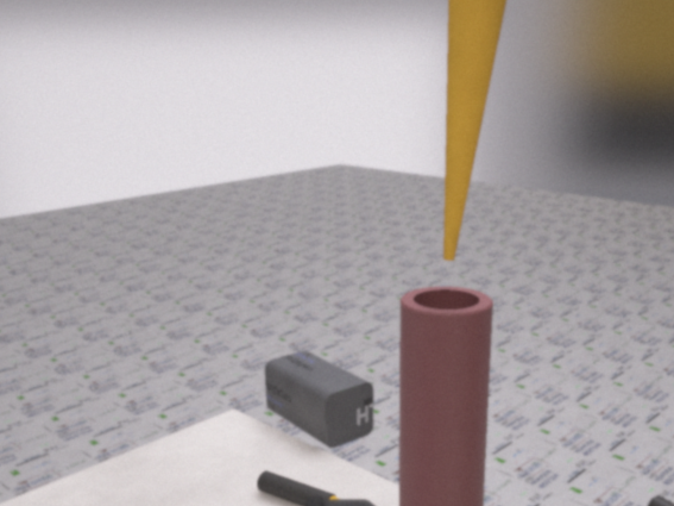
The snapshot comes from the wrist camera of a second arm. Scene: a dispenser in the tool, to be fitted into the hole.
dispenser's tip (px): x=448, y=260
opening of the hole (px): x=446, y=299
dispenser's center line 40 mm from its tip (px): x=470, y=57
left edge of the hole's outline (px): x=413, y=298
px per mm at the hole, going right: 4.7
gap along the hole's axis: 9 mm
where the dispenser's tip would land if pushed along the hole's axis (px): x=447, y=300
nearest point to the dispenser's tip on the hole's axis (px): x=447, y=258
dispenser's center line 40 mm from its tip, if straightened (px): x=454, y=55
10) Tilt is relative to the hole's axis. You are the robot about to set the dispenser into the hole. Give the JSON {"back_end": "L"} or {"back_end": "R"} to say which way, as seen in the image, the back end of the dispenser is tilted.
{"back_end": "R"}
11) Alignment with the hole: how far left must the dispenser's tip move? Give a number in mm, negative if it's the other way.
0
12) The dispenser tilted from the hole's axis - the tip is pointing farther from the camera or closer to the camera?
closer
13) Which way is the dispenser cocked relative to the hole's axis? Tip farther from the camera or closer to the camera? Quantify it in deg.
closer, 7 degrees
